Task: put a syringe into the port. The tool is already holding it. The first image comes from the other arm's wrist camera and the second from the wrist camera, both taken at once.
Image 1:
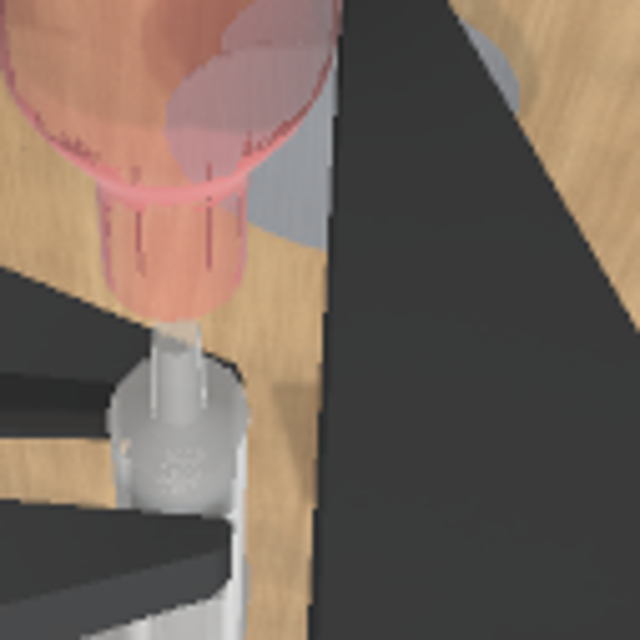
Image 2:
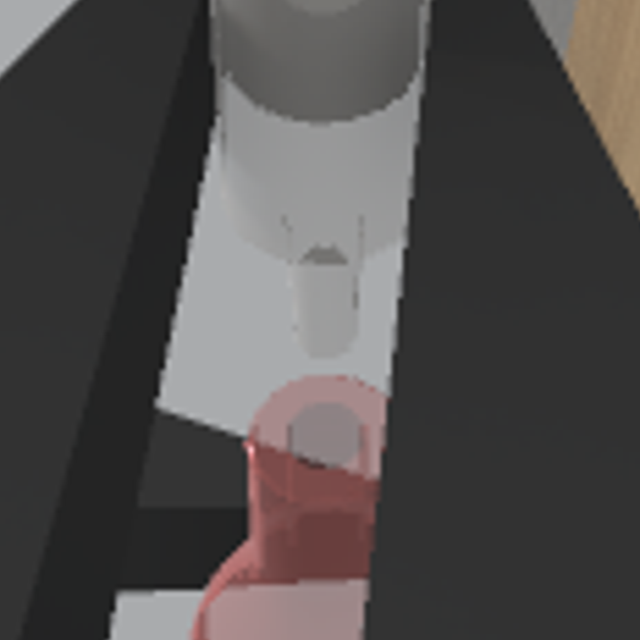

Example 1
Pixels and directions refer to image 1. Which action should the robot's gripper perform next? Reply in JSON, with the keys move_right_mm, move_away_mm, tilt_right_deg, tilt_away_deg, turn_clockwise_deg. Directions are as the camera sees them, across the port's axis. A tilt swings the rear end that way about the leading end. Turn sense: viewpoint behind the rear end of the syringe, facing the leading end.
{"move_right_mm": 0.0, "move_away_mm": 0.0, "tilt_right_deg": 0, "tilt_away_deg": 0, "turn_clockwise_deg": 0}
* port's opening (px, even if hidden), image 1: x=174, y=261
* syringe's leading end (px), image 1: x=176, y=333
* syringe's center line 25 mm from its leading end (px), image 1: x=179, y=454
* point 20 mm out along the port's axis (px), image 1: x=177, y=372
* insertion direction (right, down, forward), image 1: [0.08, -0.66, -0.75]
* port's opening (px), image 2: x=326, y=435
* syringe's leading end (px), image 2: x=325, y=335
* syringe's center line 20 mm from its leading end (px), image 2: x=324, y=149
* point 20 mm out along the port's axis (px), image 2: x=325, y=270
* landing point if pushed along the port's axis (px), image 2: x=326, y=435
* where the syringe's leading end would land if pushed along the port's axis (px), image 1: x=174, y=261
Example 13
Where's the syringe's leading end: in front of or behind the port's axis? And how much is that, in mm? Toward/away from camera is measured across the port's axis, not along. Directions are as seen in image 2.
0.0 mm
